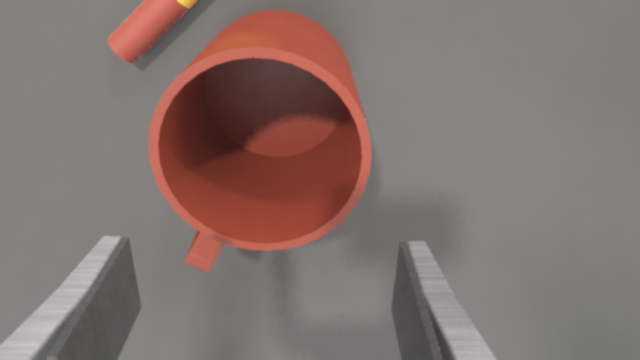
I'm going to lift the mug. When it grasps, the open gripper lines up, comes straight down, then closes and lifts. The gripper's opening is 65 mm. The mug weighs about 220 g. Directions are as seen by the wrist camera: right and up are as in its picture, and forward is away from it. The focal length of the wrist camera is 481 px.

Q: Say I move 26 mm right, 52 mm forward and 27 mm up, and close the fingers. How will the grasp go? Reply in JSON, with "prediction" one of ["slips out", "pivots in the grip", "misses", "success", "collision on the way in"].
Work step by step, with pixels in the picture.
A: Open fingertips: [264, 169] and [444, 173]
Their height above the table: 94 mm
Way in: clear.
Between the pads: nothing. They close 5 mm short of it.
Answer: {"prediction": "misses"}
